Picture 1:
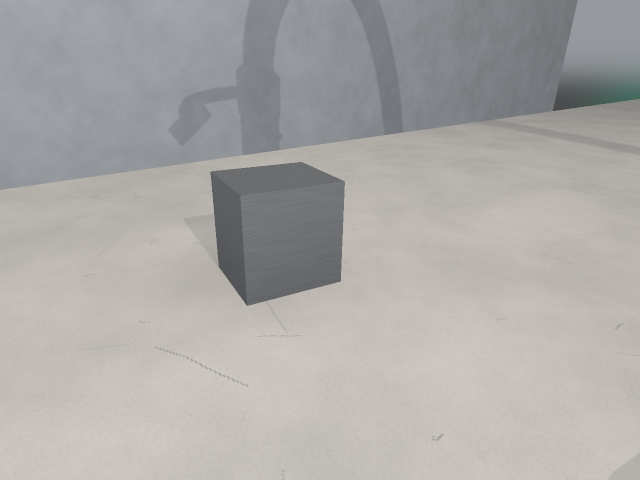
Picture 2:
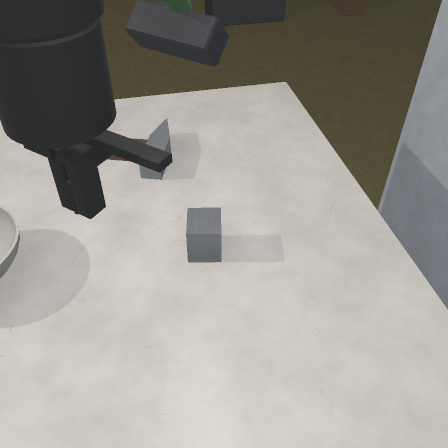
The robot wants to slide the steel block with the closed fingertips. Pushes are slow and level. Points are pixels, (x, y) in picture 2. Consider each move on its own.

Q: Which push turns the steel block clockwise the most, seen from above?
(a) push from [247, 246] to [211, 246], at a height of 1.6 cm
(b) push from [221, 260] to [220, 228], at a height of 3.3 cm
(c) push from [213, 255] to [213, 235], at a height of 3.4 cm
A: (a)
